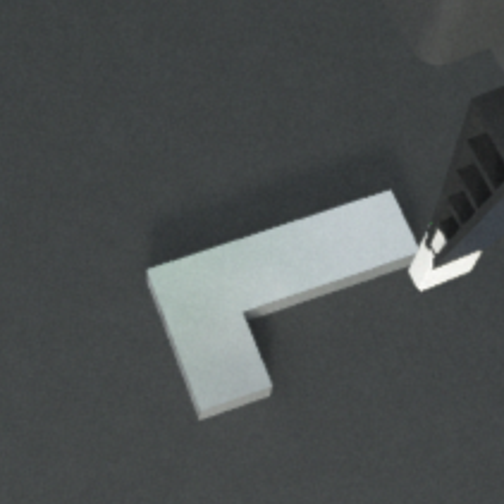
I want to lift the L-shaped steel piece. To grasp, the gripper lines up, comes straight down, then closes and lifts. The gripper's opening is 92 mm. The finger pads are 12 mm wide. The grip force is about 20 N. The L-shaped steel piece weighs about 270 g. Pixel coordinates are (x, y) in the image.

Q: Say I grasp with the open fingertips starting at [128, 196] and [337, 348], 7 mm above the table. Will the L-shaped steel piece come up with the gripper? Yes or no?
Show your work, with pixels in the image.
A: Way in: clear.
The fingers overlap it by 4 mm from their tips.
Width at the pads: 36 mm
Once gripped, the pads press on it about 5° from head-on.
Weight: about 270 g
Center of mass: [268, 289], 10 mm horizontally from the middle of where it's gripped
The pads can hold that.
Answer: Yes
